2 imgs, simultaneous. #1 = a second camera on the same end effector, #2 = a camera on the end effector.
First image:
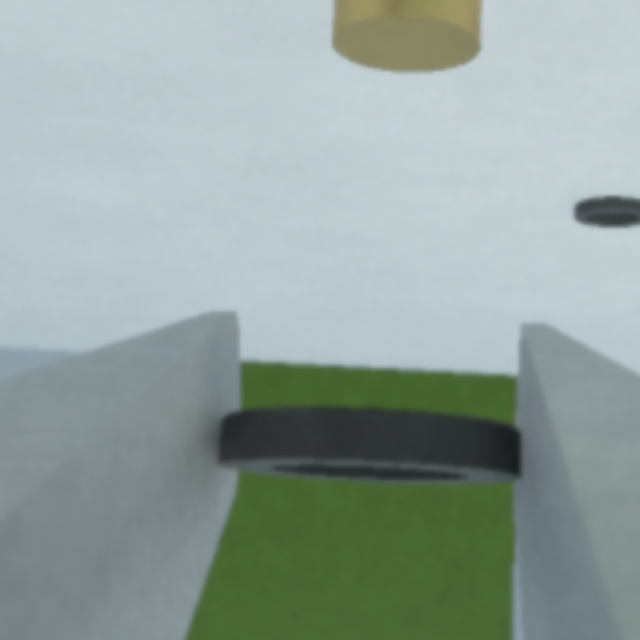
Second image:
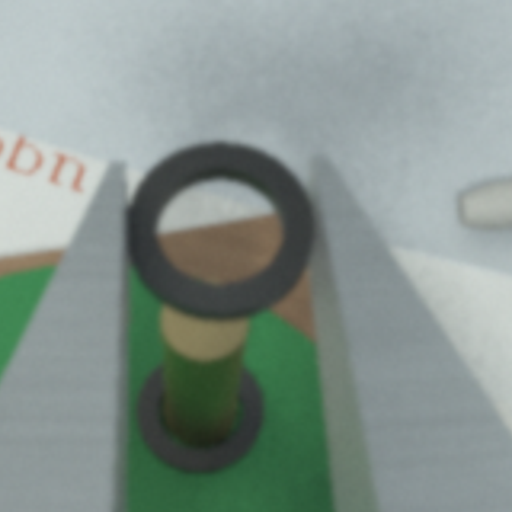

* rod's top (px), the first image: (405, 45)
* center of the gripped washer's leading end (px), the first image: (371, 423)
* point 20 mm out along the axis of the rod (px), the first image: (396, 258)
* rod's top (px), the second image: (205, 319)
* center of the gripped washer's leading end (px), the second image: (219, 236)
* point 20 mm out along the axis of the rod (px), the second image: (207, 274)
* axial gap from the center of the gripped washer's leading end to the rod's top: 34.3 mm
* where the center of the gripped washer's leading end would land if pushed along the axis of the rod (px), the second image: (214, 319)
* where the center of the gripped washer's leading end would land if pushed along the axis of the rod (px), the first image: (390, 45)
